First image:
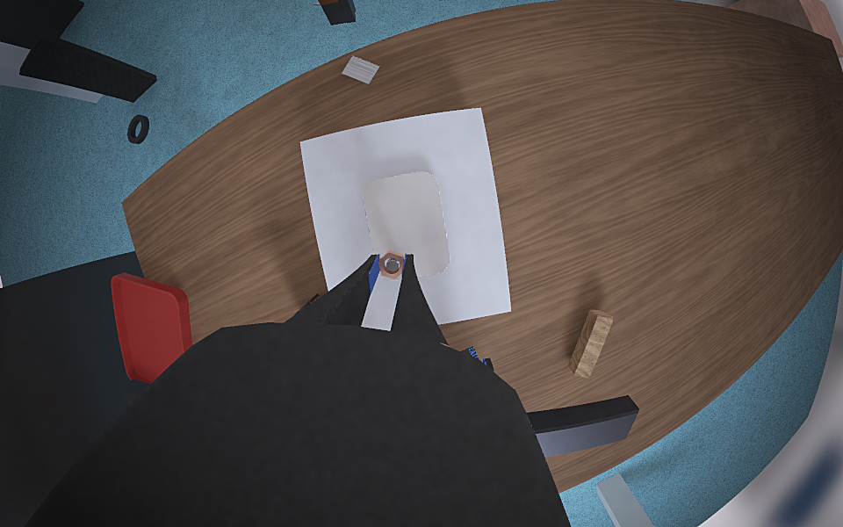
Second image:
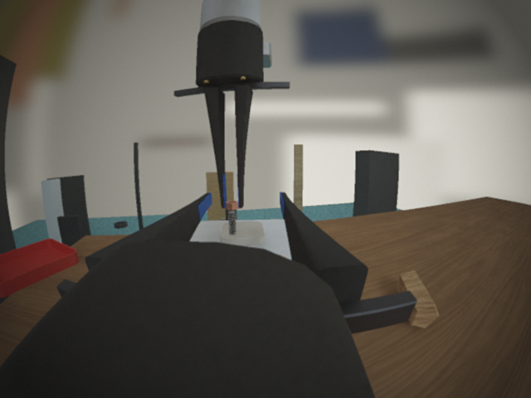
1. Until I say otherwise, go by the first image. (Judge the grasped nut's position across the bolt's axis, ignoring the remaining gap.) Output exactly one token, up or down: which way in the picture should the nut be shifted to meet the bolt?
down
